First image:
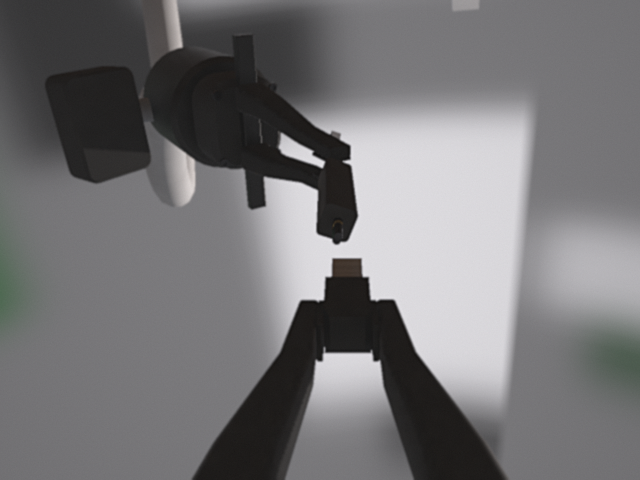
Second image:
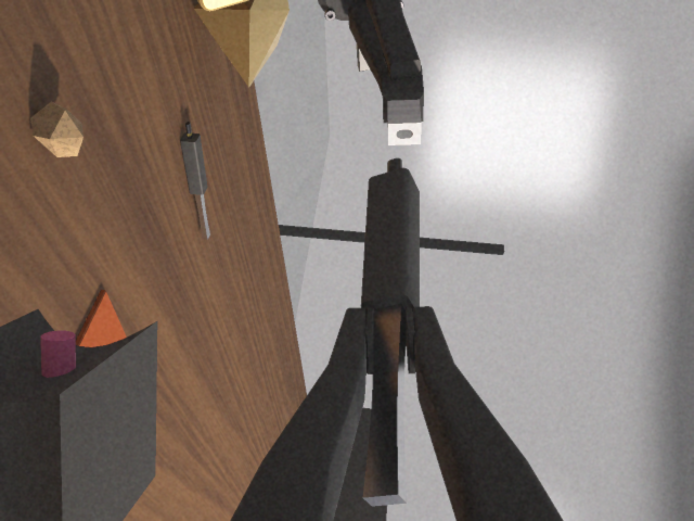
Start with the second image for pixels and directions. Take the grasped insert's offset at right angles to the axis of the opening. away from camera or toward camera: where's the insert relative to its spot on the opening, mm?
toward camera, 3 mm
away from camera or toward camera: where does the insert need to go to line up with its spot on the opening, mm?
away from camera, 3 mm
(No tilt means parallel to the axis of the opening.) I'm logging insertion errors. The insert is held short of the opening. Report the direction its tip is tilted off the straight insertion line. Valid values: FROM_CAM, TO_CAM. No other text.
FROM_CAM
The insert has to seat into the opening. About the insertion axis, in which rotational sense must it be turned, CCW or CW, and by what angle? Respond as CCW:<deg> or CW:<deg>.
CW:21
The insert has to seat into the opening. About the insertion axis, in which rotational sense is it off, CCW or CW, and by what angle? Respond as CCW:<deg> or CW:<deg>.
CCW:21
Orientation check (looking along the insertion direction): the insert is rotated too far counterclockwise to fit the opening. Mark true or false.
True
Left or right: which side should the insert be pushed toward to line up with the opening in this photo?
right
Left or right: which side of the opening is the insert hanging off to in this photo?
left
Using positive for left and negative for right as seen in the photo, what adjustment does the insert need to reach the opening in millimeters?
-3 mm
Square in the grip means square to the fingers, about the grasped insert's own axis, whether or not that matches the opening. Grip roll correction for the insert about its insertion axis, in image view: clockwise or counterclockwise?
clockwise
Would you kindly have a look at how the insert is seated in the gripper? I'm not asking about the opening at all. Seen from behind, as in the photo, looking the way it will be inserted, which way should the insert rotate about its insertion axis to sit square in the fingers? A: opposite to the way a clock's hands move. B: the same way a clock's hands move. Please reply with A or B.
B
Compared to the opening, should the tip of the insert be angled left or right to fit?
Left.
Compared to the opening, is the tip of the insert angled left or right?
Right.
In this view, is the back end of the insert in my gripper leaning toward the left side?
Yes
